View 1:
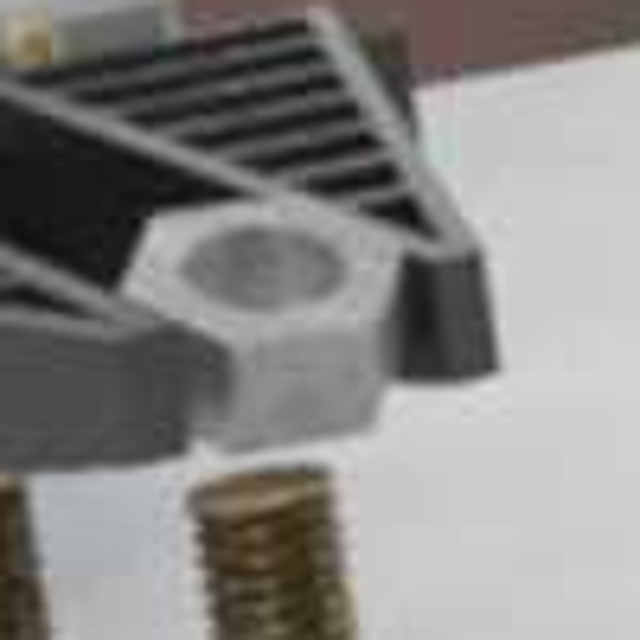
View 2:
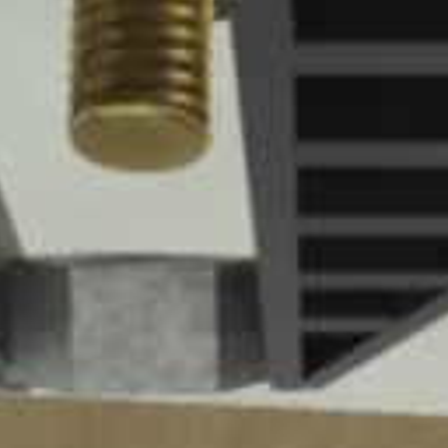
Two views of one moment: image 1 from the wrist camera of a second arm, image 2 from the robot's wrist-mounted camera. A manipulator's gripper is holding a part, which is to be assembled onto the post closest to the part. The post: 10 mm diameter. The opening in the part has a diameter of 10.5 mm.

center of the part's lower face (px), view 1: (261, 381)
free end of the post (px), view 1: (259, 481)
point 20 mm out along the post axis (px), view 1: (211, 178)
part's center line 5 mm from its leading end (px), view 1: (263, 315)
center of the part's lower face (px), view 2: (140, 257)
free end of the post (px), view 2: (139, 144)
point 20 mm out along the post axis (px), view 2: (131, 429)
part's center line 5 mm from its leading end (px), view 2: (141, 330)
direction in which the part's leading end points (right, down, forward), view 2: [0.01, -0.98, -0.19]
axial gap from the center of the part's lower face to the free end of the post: 7 mm
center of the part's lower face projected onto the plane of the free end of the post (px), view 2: (143, 163)
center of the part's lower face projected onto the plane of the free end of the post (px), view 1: (278, 486)
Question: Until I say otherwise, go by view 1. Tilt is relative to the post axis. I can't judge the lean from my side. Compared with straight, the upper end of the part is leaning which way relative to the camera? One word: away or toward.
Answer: toward
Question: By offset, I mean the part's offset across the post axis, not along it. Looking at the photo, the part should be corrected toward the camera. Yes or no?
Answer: No
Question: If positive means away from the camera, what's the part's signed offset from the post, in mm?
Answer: -3 mm
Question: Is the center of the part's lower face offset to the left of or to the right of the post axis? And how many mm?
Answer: 1 mm right
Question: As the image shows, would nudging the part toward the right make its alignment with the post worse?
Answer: Yes
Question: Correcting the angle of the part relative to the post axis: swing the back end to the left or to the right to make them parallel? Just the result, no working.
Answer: left
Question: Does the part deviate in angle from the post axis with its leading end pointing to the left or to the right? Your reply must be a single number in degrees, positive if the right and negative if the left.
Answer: -9
